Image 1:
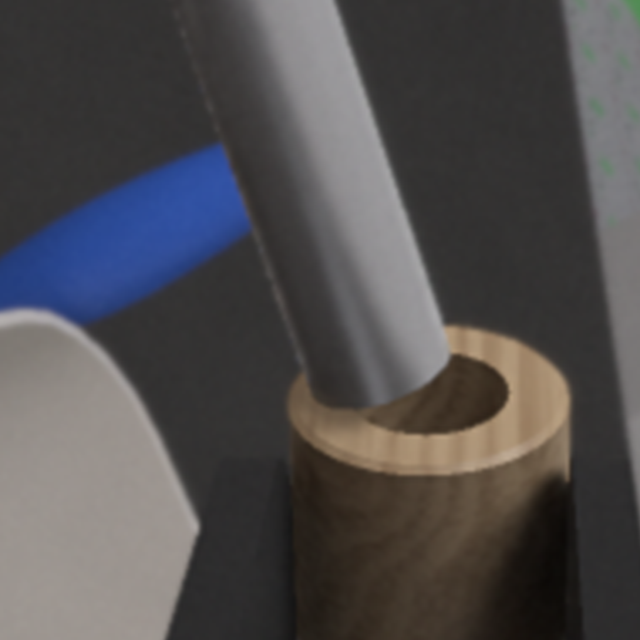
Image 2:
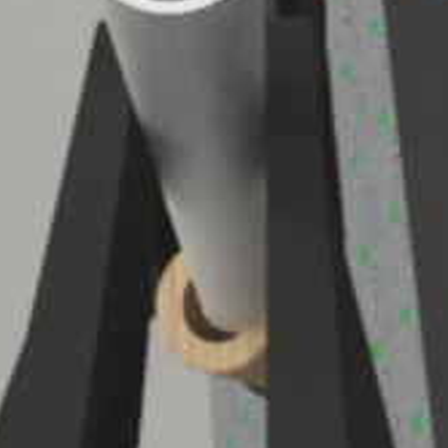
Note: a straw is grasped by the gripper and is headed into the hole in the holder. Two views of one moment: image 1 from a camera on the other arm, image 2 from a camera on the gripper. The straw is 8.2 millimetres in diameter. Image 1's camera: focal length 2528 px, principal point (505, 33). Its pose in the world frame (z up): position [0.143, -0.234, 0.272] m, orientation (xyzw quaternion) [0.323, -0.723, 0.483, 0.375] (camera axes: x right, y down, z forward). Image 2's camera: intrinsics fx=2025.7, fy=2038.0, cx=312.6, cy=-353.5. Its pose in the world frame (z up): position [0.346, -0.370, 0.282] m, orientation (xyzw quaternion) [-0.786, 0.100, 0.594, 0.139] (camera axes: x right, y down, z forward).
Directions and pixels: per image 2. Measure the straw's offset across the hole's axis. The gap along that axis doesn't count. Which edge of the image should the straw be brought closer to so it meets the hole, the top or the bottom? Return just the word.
bottom
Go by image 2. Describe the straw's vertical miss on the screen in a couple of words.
Too far up
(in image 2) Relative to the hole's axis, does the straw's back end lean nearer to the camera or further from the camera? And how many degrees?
16° nearer
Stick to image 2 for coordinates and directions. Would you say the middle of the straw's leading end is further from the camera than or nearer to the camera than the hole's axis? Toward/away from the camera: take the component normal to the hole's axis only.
nearer
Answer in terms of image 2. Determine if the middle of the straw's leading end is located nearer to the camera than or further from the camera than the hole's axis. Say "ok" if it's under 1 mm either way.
nearer
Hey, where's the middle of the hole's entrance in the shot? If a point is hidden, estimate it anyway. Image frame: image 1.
(428, 392)
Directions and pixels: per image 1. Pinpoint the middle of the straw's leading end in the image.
(380, 369)
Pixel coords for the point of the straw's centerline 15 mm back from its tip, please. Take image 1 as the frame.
(298, 134)
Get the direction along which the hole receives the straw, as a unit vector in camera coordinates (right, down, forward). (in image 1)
[0.00, 0.92, 0.39]
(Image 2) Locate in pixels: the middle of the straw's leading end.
(234, 295)
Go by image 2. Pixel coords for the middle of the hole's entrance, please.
(217, 303)
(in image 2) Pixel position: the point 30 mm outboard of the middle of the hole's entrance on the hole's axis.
(132, 273)
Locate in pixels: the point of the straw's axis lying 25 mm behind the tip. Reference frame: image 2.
(230, 272)
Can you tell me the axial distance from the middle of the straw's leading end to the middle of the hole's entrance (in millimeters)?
1.7
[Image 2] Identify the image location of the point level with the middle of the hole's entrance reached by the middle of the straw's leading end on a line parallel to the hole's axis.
(238, 297)
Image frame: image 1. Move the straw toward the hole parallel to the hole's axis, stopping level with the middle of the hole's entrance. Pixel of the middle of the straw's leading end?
(381, 395)
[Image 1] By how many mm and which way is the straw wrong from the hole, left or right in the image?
2.7 mm left
